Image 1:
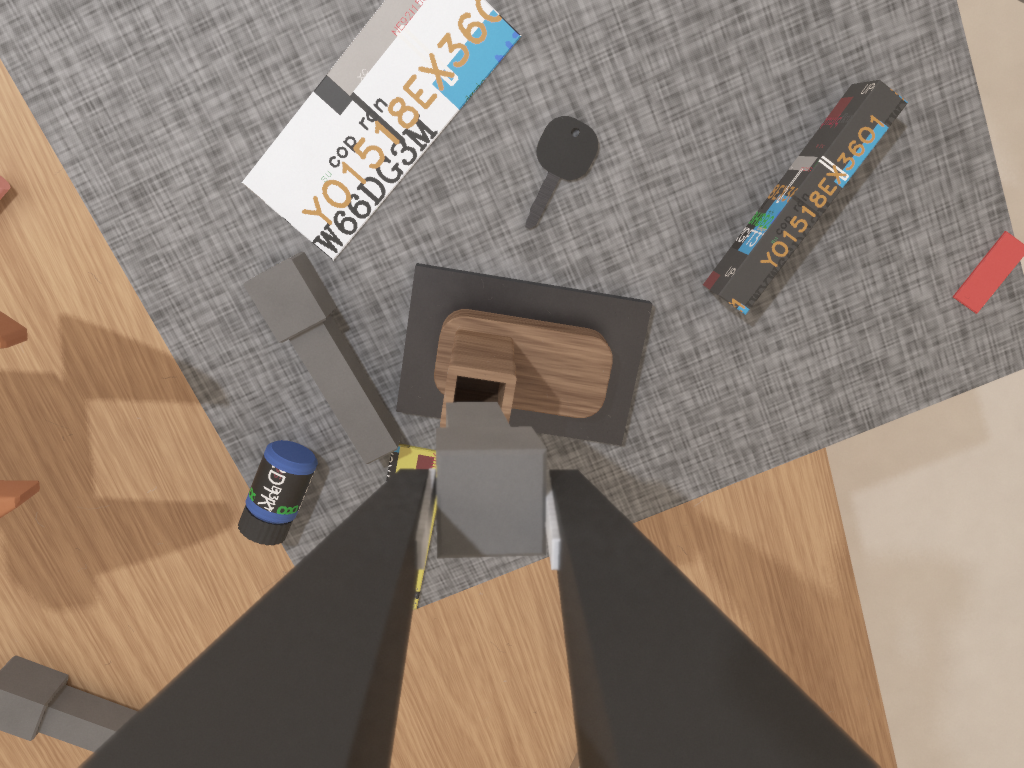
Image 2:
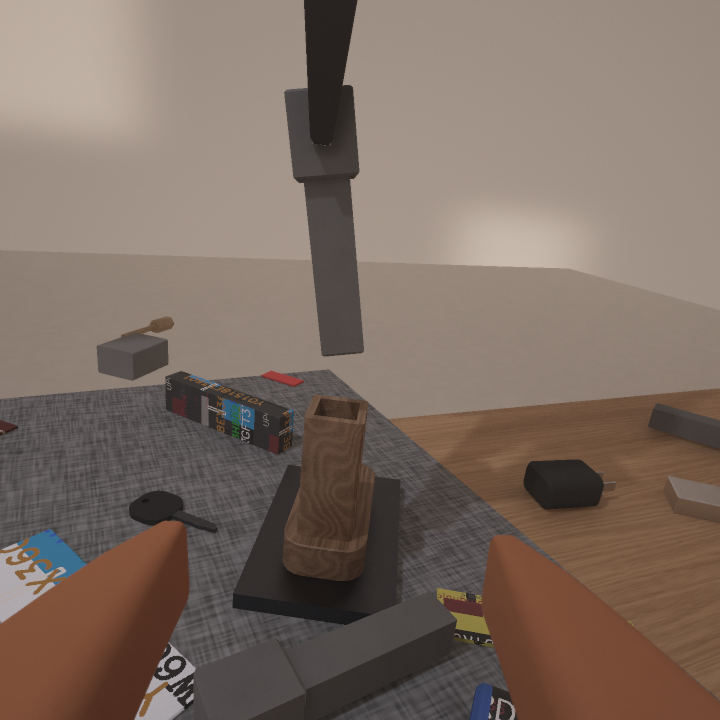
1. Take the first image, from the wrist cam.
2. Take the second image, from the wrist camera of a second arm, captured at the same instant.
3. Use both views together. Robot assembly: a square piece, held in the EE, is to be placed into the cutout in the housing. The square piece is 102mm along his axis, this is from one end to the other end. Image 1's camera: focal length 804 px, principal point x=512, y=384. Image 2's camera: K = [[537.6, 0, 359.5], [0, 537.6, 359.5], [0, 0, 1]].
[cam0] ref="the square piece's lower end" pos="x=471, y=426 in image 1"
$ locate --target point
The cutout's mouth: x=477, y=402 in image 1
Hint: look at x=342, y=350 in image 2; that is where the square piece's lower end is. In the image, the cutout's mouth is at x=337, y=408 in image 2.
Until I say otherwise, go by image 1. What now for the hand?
Tilt the square piece's back end 4° to the left and 10° further from the camera, pivoting on its tip. Turn it 9° clockwise, as seen from its back end. Move the square piece 0.0016 m to the right. Then slide it straight in.

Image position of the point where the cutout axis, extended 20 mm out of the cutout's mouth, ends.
x=476, y=419

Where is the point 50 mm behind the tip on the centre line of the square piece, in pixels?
x=479, y=456

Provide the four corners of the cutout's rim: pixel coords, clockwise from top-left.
x=457, y=375, x=505, y=383, x=498, y=428, x=450, y=421

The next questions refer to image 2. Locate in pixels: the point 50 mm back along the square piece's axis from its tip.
x=331, y=232

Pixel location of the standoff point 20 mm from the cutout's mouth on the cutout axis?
x=341, y=367

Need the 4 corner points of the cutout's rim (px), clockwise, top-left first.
x=320, y=398, x=360, y=403, x=356, y=420, x=313, y=414

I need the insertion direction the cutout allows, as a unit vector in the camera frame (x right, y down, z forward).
[-0.10, 0.94, 0.33]

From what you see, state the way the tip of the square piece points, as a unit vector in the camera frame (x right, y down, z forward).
[0.08, 0.96, 0.27]

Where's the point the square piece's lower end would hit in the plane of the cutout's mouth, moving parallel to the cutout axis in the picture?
x=337, y=410

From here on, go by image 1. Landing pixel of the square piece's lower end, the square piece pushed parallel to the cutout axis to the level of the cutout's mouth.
x=473, y=401

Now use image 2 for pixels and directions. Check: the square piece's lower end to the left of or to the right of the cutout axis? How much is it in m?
Left, 0.0003 m
